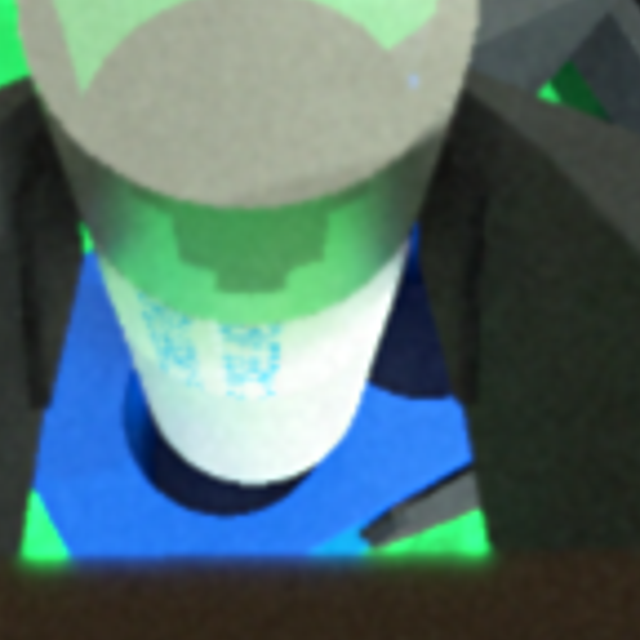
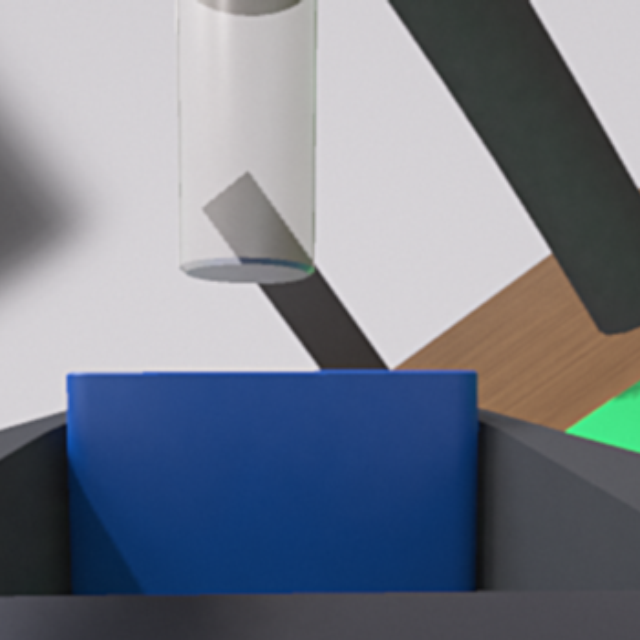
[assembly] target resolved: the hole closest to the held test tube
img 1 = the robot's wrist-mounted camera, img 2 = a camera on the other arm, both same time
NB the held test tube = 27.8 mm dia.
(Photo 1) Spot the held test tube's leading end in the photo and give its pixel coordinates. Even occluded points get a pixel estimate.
(253, 375)
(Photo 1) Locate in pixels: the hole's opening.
(226, 410)
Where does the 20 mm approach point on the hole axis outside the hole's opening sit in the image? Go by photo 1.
(219, 386)
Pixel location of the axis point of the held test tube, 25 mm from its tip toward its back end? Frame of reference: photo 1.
(252, 331)
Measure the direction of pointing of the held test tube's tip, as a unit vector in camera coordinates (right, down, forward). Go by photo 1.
[0.01, 0.34, 0.94]
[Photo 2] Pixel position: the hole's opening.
(254, 381)
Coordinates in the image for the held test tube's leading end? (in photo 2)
(247, 274)
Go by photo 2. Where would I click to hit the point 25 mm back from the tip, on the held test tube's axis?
(247, 148)
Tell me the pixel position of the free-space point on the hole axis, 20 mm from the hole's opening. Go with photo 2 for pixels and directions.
(253, 287)
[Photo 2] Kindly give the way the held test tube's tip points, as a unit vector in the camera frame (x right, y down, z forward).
[0.00, 1.00, 0.10]
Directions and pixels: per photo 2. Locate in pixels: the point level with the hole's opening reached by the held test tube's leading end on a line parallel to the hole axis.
(248, 381)
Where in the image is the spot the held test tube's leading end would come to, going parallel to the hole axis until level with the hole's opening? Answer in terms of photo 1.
(257, 402)
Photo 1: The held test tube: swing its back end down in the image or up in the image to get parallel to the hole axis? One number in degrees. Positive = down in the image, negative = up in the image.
1
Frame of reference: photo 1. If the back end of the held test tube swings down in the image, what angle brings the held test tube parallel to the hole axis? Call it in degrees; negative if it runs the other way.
1
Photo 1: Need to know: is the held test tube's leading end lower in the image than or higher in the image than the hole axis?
higher
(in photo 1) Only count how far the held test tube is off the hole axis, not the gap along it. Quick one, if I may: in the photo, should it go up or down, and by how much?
Down, 1 mm
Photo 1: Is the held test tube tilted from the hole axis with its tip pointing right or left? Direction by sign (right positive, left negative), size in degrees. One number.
-1
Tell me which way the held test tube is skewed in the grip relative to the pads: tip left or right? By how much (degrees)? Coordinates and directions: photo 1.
0°
